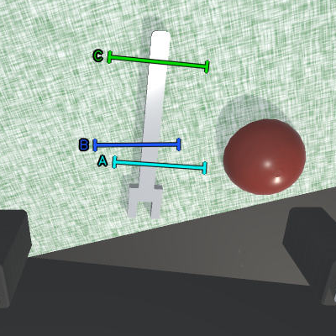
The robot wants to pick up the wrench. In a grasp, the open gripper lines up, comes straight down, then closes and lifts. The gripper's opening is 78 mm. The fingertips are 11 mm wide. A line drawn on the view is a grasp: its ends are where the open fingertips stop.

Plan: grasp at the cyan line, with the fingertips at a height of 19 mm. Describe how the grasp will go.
The fingers miss it, and close on air.
